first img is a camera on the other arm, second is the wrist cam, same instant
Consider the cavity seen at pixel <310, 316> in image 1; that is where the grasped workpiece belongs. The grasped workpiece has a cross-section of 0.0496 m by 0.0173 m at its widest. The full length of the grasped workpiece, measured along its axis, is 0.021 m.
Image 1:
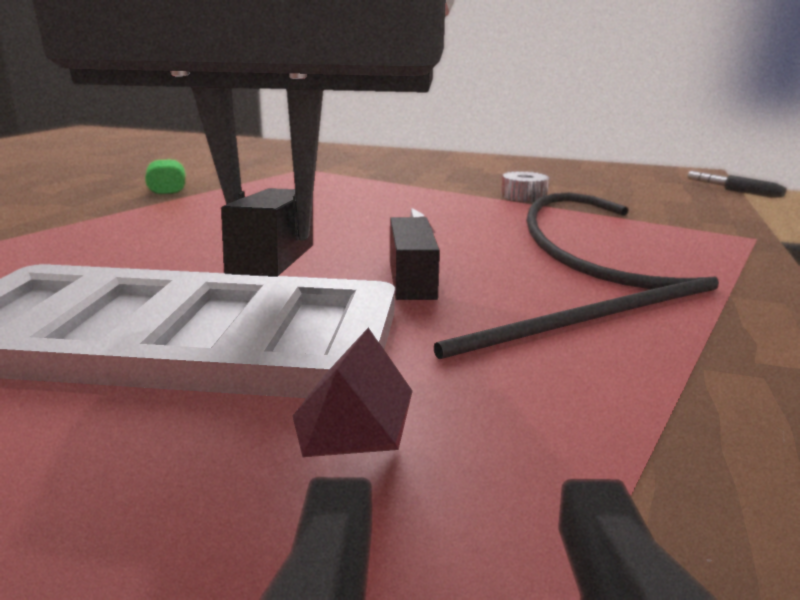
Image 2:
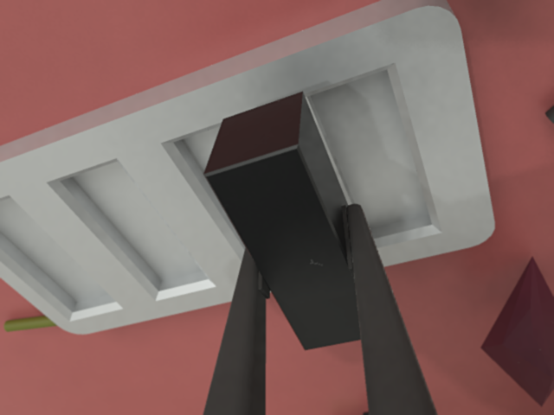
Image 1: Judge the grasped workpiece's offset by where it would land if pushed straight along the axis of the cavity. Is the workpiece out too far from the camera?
Yes

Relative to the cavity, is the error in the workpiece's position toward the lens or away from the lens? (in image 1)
Away from the lens

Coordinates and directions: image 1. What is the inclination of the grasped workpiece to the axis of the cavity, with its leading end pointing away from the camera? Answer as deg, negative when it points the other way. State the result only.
-6

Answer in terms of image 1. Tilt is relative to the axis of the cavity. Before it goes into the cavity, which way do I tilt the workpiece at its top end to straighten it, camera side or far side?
Camera side

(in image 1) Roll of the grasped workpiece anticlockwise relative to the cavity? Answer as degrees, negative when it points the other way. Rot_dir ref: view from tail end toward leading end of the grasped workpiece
0

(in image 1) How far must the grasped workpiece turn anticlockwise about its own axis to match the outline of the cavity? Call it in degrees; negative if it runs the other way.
0

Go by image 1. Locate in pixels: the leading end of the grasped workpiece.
(273, 259)

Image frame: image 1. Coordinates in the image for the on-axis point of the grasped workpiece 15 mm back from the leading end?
(272, 216)

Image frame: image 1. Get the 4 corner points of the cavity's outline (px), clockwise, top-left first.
(301, 288), (350, 291), (322, 351), (261, 348)

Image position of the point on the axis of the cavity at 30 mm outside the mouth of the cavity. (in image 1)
(307, 231)

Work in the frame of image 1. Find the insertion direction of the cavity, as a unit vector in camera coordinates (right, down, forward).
[-0.02, 0.92, 0.38]

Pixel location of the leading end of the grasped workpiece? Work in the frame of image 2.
(305, 199)

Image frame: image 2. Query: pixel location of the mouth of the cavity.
(376, 172)

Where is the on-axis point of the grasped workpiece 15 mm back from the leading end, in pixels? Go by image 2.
(303, 243)

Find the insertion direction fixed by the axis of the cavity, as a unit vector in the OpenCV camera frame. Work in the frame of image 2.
[0.04, -0.68, 0.74]

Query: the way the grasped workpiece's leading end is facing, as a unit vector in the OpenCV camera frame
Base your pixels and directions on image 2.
[0.08, -0.60, 0.80]

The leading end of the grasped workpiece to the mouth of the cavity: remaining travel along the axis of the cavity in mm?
16.2 mm

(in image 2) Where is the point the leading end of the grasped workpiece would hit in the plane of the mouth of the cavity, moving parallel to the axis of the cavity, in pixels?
(305, 156)

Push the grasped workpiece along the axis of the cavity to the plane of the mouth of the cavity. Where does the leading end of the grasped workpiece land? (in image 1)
(275, 302)
